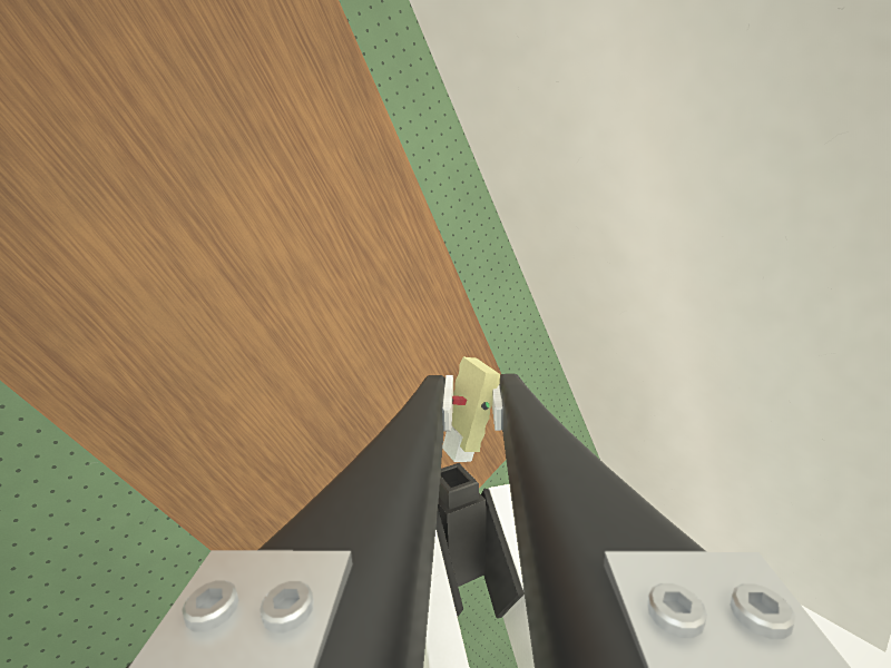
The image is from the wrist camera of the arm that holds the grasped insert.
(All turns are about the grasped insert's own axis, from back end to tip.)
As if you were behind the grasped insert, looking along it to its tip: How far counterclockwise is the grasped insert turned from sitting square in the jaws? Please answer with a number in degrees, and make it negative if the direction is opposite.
30
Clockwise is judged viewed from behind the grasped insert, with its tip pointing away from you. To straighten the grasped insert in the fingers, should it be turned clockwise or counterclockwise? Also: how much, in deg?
30° clockwise
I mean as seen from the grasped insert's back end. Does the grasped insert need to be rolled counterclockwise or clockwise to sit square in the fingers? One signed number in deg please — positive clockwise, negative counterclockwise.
30
